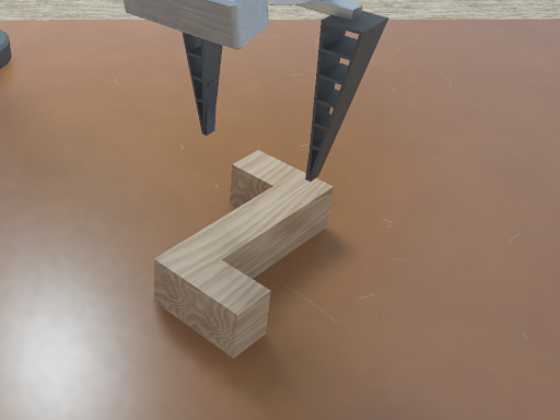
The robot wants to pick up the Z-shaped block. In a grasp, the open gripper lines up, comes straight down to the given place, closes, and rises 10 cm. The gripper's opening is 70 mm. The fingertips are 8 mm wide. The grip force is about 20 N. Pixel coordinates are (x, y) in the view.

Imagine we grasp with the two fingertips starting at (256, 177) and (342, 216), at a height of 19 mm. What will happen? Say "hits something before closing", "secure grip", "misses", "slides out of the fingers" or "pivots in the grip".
hits something before closing
